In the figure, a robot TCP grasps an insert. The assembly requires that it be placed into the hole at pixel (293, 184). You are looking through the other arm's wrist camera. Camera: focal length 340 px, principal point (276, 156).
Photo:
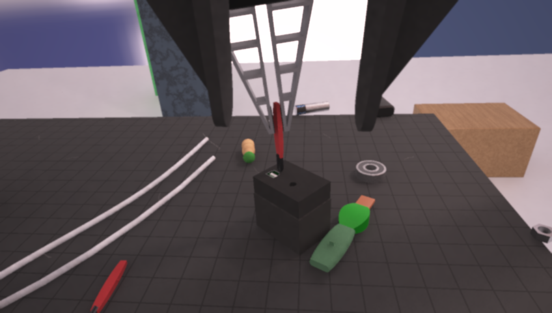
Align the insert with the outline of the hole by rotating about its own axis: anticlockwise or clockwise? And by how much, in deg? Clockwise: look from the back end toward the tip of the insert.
Can't tell exactly from this view: probably between 32° clockwise and 25° anticlockwise. A closer look or another angle would help.

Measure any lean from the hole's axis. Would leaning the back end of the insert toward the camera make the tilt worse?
No

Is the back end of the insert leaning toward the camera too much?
No

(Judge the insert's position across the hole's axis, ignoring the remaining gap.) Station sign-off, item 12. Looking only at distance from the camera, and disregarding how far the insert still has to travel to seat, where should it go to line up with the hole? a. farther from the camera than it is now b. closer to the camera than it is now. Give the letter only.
b

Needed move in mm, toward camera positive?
17.3 mm
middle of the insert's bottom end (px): (281, 171)
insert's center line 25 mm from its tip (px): (279, 141)
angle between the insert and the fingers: 5°
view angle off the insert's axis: 61°
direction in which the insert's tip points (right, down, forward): [0.07, 0.89, 0.45]
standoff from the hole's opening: 1.0 mm
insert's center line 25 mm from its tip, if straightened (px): (279, 142)
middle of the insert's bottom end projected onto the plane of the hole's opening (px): (281, 172)
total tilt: 2°
